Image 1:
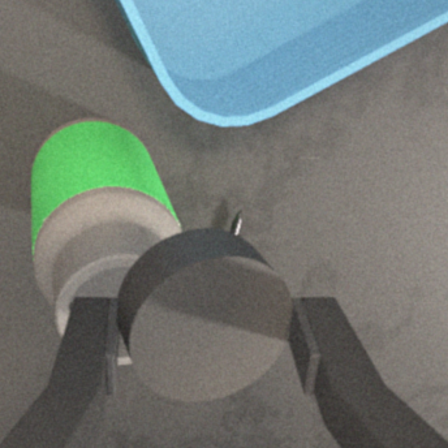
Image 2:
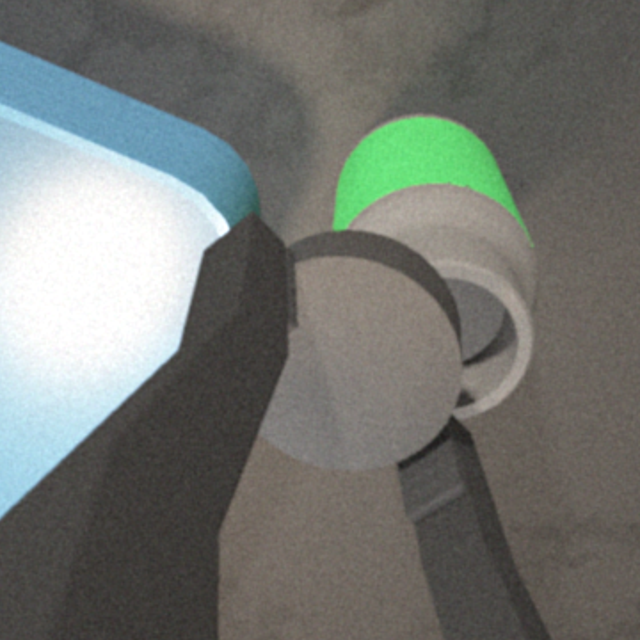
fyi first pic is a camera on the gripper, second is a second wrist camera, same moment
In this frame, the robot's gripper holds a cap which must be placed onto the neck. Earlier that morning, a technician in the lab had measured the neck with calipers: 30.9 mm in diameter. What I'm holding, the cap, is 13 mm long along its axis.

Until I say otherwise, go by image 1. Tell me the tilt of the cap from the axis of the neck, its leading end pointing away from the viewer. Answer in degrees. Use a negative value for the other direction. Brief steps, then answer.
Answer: Leading end at (193,300)
10 mm back along its center line: (208,325)
If it were straight, that would be at (204,327)
The difference has a component of 0.2 px toward the viewer
At about 3.88 px/mm, that's 0.2 / 3.88 = 0.1 mm
Its back end leans asin(0.1 / 10) = 1° that way, so its leading end points away from the viewer
=> +1
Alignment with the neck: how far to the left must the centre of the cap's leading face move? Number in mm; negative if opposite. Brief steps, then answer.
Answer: Leading end at (193,300), neck at (122,314)
Gap along the axis ≈ 8.4 mm
Pushed straight on, it lands at (185,280)
Its miss has a component of 70.2 px to the right
Scale that way ≈ 4.37 px/mm
Offset = 70.2 / 4.37 = 16.1 mm
=> +16.1
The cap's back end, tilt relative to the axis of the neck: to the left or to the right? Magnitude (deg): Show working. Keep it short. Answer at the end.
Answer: Leading end at (193,300)
10 mm back along its center line: (208,325)
If it were straight, that would be at (204,327)
The difference has a component of 5.0 px to the right
At about 4.91 px/mm, that's 5.0 / 4.91 = 1.0 mm
Its back end leans asin(1.0 / 10) = 6° that way, so its leading end points to the left
=> 6 degrees right
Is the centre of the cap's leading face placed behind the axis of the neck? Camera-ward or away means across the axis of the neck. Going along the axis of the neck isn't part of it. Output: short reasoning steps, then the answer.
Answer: Image 1: leading end at (193,300), neck at (122,314)
Image 2: leading end at (350,333), neck at (441,346)
Let g be the gap along the axis, d the offset away from image 1's camera, and s the offset to the right in image 1
s ≈ 16.1 mm
In image 1 it looks 0.4 mm out along the axis: 0.58 g + 0.81 d - 0.08 s = 0.4
In image 2 it looks -4.1 mm out along the axis: 0.47 g - 0.6 d - 0.64 s = -4.1
Solving: g = 8.3 mm, d = -3.8 mm
=> No
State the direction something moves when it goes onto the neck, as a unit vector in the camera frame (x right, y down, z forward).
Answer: [-0.15, -0.52, 0.84]
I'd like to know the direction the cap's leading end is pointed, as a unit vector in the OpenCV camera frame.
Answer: [-0.25, -0.49, 0.84]
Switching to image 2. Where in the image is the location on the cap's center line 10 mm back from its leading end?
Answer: (343,360)
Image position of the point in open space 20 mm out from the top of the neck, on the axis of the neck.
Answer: (450,409)
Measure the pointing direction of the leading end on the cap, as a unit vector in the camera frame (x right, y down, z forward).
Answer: [0.19, -0.37, 0.91]
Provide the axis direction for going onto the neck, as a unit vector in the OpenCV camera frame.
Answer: [0.10, -0.43, 0.90]
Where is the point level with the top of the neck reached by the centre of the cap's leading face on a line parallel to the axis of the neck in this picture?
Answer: (351,310)
